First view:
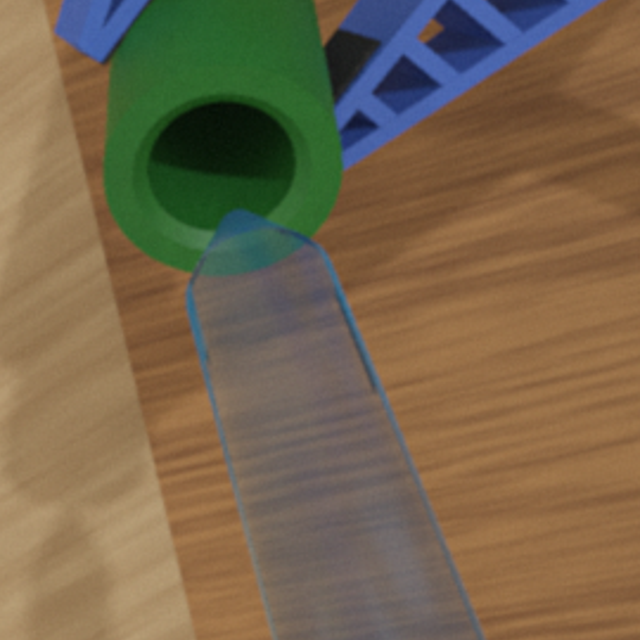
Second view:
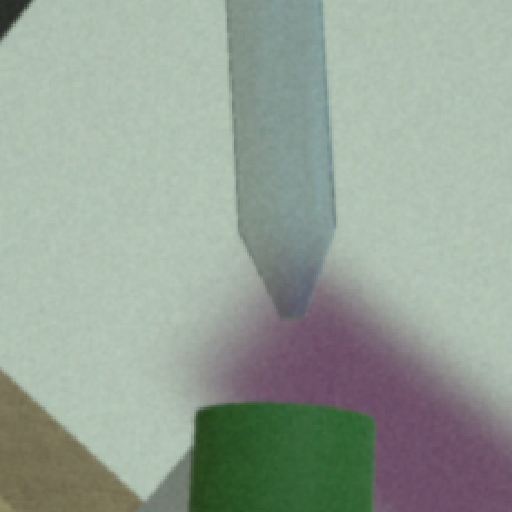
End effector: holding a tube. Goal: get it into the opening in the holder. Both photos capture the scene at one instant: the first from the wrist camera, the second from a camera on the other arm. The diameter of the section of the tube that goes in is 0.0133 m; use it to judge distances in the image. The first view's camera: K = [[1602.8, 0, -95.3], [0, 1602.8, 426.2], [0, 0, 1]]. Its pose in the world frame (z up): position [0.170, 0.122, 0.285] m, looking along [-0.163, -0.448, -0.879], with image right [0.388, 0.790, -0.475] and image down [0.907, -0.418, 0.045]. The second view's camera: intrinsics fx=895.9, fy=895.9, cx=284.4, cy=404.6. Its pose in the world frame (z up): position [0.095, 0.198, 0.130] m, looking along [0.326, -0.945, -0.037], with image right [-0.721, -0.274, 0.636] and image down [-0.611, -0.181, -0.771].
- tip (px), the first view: (237, 225)
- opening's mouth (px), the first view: (221, 175)
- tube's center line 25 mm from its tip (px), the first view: (289, 378)
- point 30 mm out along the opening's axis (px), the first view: (230, 338)
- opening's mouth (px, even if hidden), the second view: (285, 418)
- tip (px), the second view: (292, 316)
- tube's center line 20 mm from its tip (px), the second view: (284, 171)
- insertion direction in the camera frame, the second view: [-0.05, 0.98, -0.17]
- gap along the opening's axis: 13.5 mm
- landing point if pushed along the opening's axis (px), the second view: (288, 416)
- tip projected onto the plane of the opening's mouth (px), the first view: (233, 158)
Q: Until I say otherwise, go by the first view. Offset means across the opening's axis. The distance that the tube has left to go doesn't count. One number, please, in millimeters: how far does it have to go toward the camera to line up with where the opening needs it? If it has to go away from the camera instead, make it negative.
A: -1.7 mm
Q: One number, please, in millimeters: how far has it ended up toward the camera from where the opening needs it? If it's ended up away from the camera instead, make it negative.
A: +1.7 mm
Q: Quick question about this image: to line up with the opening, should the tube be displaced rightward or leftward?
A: It should be displaced leftward.
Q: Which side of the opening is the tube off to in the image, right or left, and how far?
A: Right, 1.3 mm
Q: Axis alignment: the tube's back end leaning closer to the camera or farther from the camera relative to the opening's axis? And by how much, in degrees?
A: 1° farther
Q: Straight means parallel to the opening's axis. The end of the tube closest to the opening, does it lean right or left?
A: It leans left.
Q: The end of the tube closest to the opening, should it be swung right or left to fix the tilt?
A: It should be swung right.
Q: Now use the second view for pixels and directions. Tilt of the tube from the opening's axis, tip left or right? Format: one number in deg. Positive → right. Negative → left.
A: 6
